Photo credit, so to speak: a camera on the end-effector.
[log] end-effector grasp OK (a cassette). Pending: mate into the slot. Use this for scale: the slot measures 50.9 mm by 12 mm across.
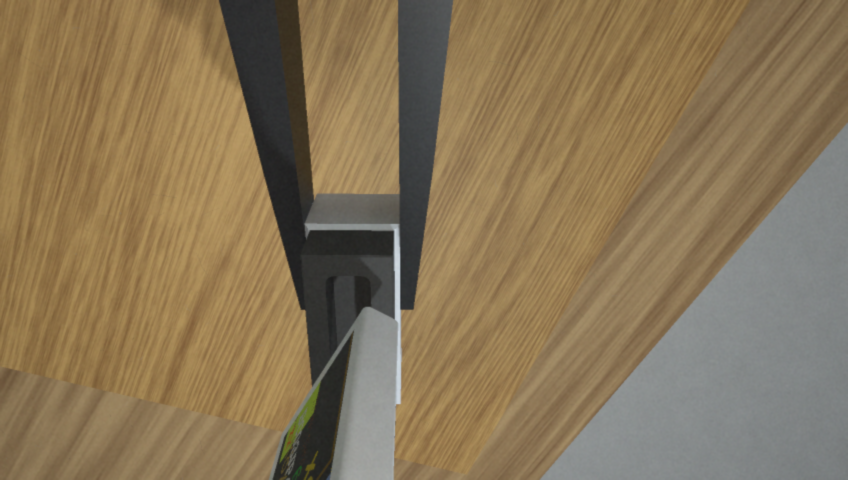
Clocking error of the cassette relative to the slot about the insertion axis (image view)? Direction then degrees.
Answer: CW 30.6 deg
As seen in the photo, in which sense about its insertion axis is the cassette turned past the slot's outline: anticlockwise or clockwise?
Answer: clockwise
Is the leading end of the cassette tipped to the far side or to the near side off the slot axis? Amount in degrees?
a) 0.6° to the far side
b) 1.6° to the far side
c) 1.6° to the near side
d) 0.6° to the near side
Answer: b
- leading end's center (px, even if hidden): (337, 381)
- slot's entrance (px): (351, 355)
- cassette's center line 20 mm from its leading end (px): (327, 434)
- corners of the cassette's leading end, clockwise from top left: (366, 306), (397, 322), (311, 447), (282, 435)
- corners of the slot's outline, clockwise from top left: (324, 276), (370, 276), (374, 423), (334, 424)
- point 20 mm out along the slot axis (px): (344, 403)
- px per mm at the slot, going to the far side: 2.9
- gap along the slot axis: 11.5 mm
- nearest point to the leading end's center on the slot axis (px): (347, 381)
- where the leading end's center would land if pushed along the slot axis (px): (342, 354)
